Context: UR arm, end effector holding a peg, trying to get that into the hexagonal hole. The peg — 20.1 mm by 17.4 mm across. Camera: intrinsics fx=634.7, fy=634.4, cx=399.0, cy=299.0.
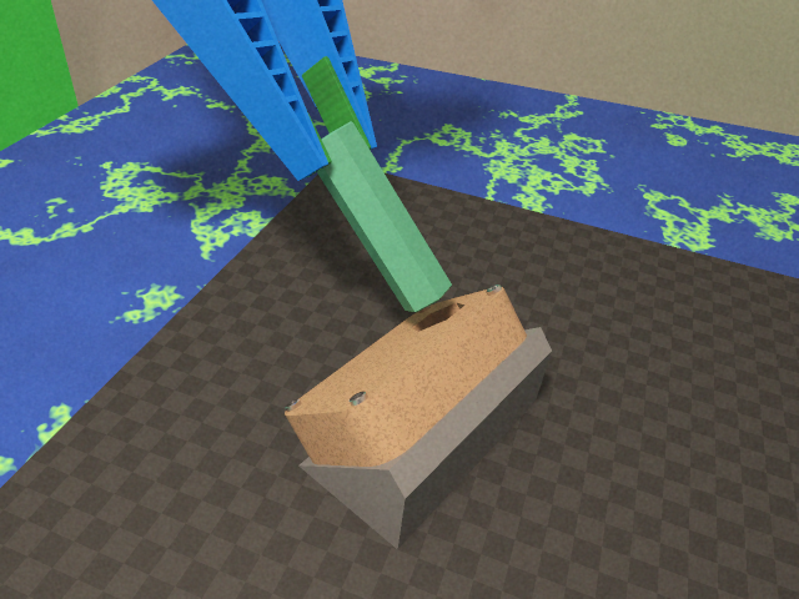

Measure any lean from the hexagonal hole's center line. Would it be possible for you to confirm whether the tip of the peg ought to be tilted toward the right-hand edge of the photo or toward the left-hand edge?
It ought to be tilted toward the left-hand edge.
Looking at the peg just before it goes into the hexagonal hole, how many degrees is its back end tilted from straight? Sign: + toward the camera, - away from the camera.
+4°
